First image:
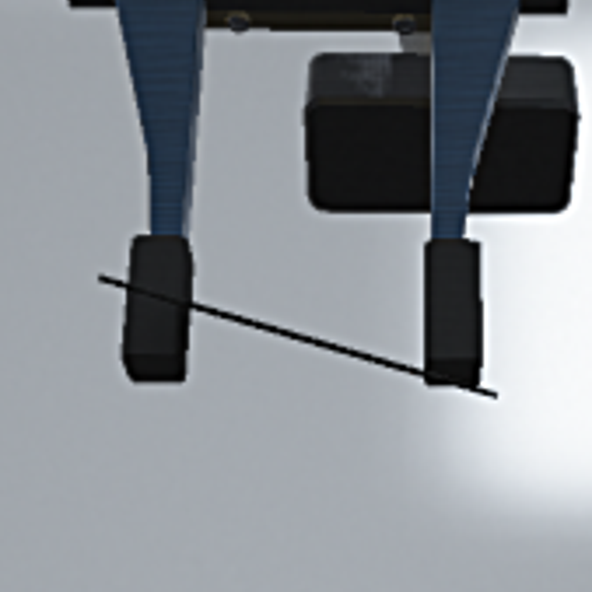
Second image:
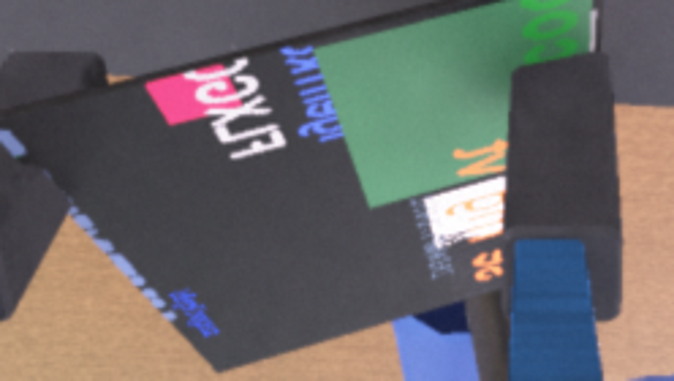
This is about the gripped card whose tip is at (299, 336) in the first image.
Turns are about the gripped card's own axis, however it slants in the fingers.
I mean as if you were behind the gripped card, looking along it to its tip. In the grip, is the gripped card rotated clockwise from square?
no

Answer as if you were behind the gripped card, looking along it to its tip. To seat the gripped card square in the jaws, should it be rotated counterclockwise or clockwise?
clockwise

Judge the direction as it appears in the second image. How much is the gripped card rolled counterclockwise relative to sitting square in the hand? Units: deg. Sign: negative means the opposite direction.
16

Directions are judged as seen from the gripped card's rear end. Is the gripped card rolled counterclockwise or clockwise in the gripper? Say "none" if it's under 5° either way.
counterclockwise
